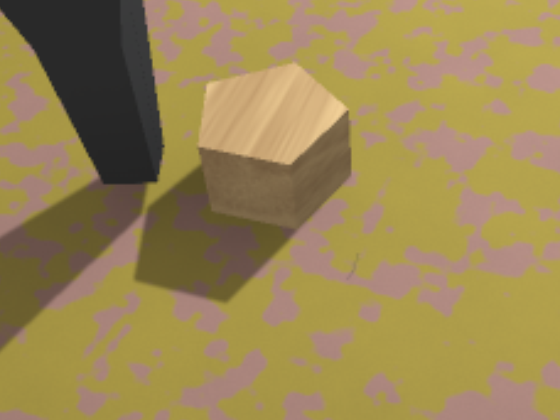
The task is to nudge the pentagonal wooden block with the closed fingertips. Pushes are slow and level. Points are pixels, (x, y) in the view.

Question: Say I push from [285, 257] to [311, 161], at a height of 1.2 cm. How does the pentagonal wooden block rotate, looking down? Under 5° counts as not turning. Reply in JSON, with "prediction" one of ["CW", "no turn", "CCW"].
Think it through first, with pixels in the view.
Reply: In the view, it goes mostly up.
The center of mass is at [272, 145].
The push's line passes right of the center of mass.
Pushing up, right of the center of mass, turns it counterclockwise.
Answer: {"prediction": "CCW"}
